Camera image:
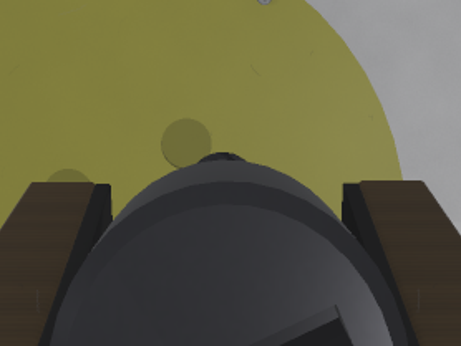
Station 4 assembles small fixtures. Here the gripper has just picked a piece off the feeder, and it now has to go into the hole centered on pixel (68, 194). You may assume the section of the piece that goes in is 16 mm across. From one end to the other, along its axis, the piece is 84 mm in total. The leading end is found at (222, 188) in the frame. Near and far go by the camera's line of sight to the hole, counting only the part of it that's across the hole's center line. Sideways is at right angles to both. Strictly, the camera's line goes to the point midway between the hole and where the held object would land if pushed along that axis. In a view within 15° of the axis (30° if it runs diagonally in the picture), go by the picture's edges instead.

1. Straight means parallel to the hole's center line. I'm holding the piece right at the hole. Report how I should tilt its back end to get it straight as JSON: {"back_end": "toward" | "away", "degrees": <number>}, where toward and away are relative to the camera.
{"back_end": "away", "degrees": 8}
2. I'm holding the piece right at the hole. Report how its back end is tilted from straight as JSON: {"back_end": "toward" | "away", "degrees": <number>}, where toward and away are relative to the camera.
{"back_end": "toward", "degrees": 8}
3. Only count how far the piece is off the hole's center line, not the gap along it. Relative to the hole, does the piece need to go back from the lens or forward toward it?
Back from the lens, 39.9 mm.
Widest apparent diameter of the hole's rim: 52 px
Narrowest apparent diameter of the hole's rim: 50 px
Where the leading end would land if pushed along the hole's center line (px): (220, 123)
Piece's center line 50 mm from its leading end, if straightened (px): (225, 313)
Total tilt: 8°
